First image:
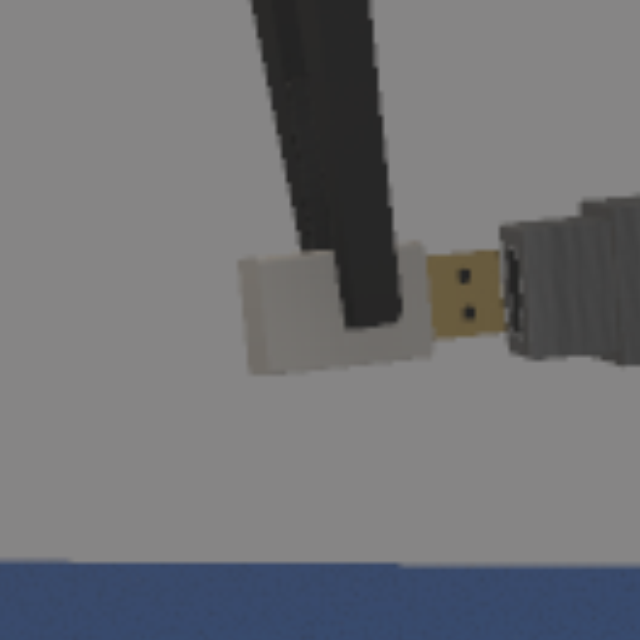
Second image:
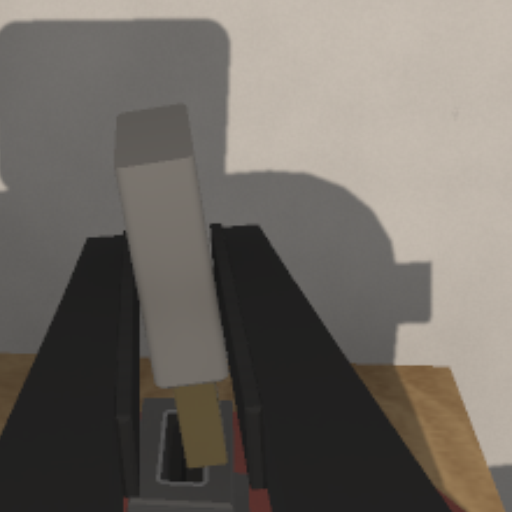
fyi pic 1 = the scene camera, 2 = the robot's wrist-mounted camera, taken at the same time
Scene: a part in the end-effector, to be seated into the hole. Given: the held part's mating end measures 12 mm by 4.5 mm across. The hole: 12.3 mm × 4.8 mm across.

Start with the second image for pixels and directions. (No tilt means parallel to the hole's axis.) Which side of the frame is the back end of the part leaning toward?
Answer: Left
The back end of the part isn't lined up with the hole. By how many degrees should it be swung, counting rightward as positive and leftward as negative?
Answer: +7°
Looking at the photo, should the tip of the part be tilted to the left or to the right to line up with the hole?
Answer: To the left.
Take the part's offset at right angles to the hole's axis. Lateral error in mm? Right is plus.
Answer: 2.3 mm
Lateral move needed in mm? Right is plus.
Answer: -2.3 mm
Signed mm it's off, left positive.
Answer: -2.3 mm
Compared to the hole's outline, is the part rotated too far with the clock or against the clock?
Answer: against
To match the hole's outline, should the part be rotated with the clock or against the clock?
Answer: with
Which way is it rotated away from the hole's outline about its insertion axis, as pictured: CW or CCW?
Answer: CCW
